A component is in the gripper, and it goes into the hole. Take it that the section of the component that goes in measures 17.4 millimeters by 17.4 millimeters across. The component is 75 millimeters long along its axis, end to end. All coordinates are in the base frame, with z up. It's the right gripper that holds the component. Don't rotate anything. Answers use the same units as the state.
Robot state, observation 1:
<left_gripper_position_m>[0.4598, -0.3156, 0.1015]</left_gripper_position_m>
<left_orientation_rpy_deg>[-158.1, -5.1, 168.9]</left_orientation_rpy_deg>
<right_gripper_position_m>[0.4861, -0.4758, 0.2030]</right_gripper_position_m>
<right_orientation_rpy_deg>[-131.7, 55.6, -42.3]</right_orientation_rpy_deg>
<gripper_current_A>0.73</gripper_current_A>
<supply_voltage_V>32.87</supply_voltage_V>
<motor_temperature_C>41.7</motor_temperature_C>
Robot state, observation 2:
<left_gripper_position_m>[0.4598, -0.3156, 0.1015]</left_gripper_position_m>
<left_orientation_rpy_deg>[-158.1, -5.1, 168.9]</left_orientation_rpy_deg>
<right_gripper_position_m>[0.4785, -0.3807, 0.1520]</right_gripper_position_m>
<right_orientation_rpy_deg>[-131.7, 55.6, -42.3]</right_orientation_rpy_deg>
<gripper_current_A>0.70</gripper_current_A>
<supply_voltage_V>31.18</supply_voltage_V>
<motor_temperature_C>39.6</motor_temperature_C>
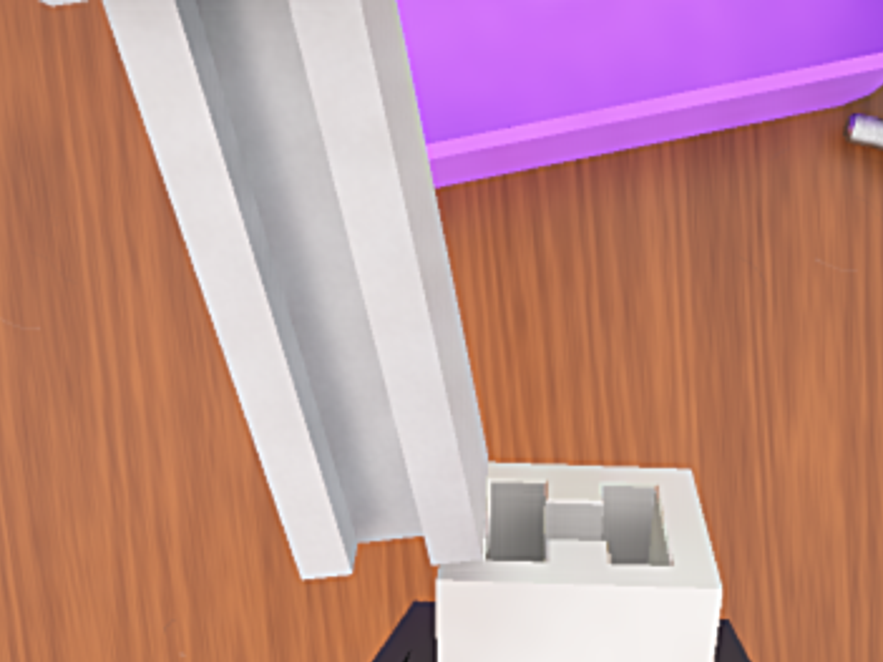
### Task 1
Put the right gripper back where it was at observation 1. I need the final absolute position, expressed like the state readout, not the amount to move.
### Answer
[0.4861, -0.4758, 0.2030]
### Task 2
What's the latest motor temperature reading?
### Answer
39.6 C
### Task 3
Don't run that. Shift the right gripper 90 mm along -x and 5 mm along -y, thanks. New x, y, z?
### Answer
[0.3885, -0.3857, 0.1520]
